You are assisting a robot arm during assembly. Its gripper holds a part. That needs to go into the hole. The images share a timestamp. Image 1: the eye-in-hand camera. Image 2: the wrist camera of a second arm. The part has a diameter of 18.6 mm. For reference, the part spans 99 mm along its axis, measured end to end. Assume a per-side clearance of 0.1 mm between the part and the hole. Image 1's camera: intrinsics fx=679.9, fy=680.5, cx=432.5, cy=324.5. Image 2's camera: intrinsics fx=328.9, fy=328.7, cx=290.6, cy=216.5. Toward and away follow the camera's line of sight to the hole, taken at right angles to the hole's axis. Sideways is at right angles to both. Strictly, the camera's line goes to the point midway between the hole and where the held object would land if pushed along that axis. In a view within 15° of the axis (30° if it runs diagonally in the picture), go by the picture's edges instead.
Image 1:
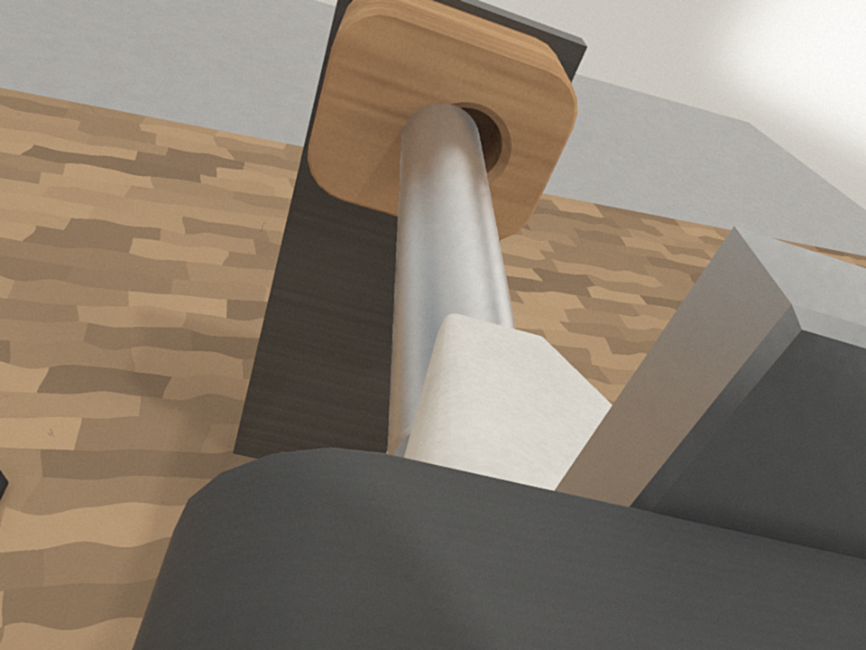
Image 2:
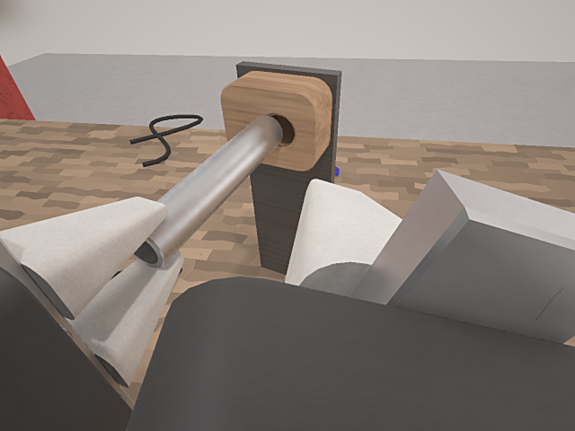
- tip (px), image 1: x=440, y=142
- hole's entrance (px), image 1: x=463, y=149
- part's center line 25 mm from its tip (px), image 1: x=443, y=189
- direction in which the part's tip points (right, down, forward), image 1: [-0.02, -0.61, 0.79]
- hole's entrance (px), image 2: x=277, y=132
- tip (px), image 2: x=267, y=131
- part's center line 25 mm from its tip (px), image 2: x=246, y=151
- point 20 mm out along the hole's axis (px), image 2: x=260, y=149
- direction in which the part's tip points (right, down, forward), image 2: [0.39, -0.60, 0.70]
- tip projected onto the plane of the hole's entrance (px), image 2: x=268, y=131
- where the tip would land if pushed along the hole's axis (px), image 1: x=440, y=141

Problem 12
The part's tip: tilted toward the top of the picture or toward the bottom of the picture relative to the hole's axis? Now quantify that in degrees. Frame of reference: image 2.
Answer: 0 degrees

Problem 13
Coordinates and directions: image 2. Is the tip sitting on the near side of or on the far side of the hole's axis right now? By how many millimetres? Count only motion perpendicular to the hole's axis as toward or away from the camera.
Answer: 4.1 mm to the far side

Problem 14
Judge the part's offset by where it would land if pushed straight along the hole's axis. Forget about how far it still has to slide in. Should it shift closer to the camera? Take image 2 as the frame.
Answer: Yes

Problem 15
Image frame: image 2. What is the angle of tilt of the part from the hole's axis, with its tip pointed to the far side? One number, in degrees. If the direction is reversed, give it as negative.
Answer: 0

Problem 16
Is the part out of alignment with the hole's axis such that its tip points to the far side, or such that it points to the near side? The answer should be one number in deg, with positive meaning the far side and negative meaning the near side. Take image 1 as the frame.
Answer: 0

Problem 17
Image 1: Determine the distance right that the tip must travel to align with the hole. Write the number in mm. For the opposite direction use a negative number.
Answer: 5.4

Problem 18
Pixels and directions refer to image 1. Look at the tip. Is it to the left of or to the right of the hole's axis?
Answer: left
